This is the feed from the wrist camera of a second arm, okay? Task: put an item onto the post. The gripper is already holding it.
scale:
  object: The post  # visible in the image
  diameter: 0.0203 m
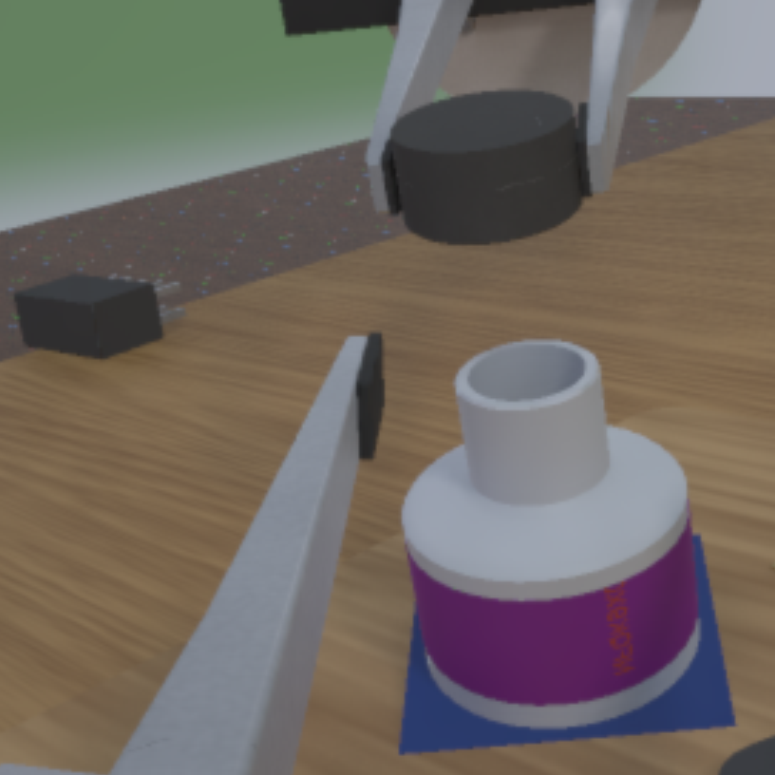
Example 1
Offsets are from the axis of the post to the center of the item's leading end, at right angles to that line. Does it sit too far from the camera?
Yes.

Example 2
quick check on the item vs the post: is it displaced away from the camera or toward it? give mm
away from the camera, 5.9 mm

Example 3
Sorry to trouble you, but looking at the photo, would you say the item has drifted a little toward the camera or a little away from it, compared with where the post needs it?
away

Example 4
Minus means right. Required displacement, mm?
-1.5 mm
